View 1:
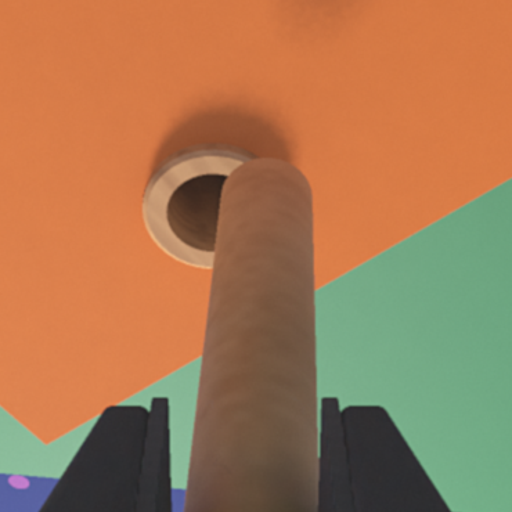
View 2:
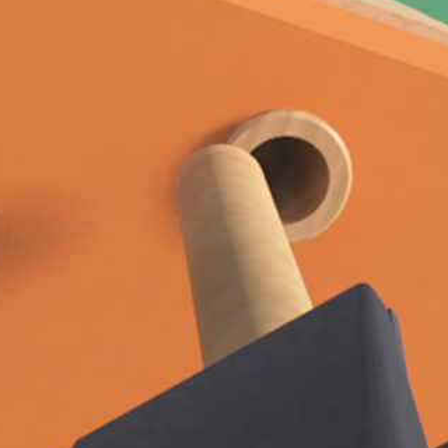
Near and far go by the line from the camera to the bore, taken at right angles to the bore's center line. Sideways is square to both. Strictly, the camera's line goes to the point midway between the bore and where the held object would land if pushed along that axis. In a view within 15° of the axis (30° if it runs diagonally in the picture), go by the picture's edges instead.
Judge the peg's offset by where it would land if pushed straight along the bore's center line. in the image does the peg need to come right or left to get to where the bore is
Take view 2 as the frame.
right

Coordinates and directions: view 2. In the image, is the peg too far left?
Yes

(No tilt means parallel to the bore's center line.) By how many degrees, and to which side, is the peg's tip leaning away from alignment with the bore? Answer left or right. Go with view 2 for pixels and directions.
4 degrees, right

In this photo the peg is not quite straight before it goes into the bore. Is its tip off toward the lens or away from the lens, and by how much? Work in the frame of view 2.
Toward the lens, 3°

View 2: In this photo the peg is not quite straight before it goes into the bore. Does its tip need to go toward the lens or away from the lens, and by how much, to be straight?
Away from the lens, 3°

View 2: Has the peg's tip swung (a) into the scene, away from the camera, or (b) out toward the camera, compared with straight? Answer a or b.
b

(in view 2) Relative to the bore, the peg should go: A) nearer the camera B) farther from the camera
B

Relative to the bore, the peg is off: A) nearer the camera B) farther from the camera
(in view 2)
A
